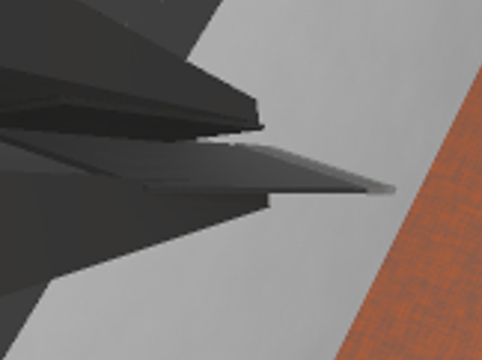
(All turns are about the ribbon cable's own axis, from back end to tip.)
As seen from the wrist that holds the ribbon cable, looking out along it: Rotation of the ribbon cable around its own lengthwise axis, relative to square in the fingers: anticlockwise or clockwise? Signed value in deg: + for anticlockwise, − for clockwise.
-23

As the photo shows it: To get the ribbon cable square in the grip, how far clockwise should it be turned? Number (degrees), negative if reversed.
-23

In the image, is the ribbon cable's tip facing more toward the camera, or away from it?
Away
